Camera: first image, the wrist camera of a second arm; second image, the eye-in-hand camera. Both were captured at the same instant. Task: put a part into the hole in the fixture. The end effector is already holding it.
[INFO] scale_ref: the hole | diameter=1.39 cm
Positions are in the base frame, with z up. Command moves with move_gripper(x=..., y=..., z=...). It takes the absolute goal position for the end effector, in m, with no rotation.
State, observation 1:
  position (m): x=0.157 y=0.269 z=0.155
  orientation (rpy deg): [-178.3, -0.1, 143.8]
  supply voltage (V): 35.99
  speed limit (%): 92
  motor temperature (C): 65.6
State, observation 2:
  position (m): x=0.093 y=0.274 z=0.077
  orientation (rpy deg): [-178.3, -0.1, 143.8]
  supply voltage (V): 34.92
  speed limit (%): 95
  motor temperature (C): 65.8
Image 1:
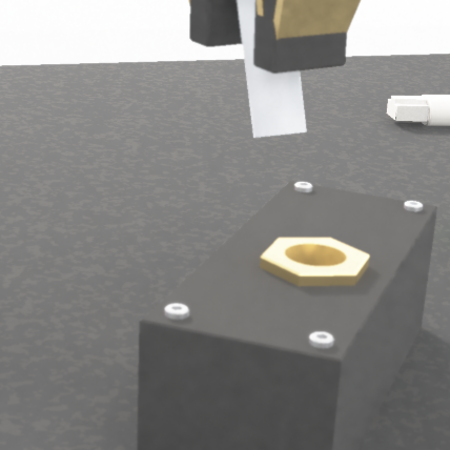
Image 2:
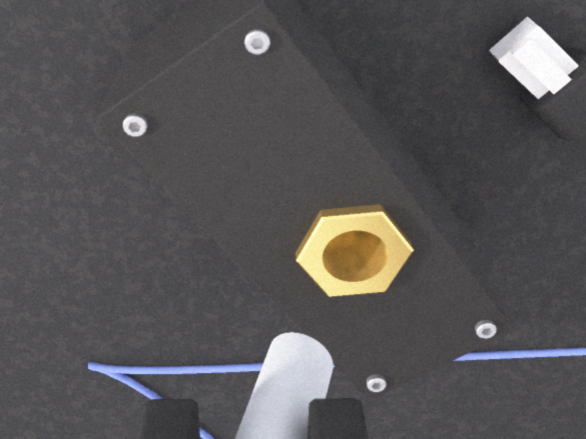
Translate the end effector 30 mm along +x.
move_gripper(x=0.123, y=0.274, z=0.077)
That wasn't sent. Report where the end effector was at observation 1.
x=0.157 y=0.269 z=0.155
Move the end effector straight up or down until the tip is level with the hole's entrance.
move_gripper(x=0.093, y=0.274, z=0.053)
